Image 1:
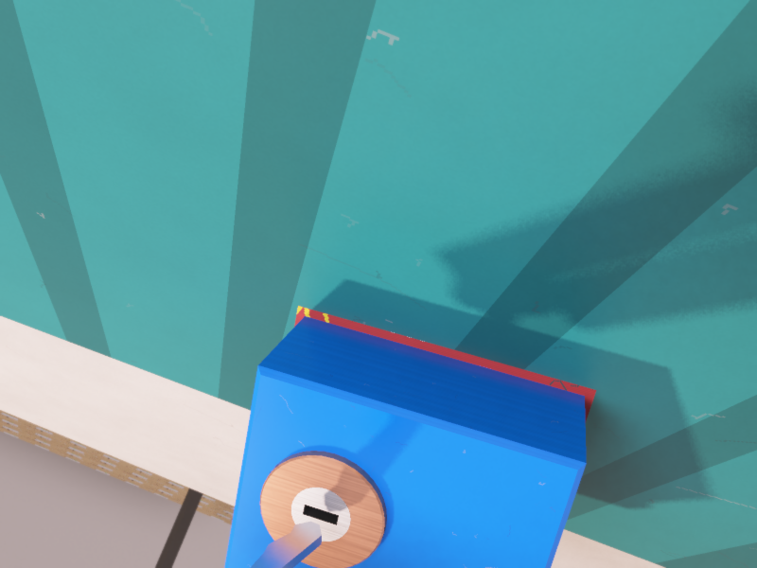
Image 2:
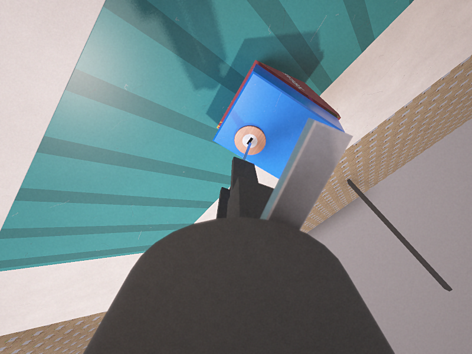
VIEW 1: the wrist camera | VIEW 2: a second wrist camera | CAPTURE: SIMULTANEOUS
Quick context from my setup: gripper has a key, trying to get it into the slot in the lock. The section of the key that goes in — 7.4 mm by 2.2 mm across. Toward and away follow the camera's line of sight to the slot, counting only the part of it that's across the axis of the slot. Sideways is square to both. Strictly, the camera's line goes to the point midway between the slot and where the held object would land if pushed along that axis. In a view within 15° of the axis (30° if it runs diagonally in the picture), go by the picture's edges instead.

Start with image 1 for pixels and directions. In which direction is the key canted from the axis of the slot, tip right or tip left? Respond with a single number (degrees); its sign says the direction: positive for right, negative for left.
+17
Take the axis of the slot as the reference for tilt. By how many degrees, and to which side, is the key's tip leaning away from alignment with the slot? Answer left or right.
17 degrees, right
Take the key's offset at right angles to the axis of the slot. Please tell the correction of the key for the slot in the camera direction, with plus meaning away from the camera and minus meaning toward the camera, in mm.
-1 mm
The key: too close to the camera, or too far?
Too far
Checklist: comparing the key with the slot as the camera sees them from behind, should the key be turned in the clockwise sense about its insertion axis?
Yes
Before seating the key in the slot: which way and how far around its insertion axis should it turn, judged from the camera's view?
clockwise 10°
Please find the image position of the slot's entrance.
[320, 514]
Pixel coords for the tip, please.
[315, 527]
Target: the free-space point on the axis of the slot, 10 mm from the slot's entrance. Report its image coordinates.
[306, 542]
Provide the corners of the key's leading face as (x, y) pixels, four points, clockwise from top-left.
[310, 521], [319, 524], [319, 533], [310, 530]
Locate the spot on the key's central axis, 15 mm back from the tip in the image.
[271, 561]
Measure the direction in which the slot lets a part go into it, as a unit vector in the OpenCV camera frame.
[0.23, -0.29, 0.93]
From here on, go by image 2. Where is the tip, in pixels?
[250, 143]
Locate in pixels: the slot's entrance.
[249, 141]
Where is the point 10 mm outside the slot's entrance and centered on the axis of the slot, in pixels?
[248, 146]
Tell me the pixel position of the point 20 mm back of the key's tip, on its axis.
[243, 159]
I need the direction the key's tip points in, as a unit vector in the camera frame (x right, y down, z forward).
[0.29, -0.73, 0.61]
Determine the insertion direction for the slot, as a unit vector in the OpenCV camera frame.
[0.15, -0.56, 0.81]
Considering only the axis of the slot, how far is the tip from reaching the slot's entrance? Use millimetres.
4 mm
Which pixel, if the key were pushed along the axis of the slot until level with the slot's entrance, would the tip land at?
[250, 141]
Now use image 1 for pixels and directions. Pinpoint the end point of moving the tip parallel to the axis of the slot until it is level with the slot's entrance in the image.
[320, 517]
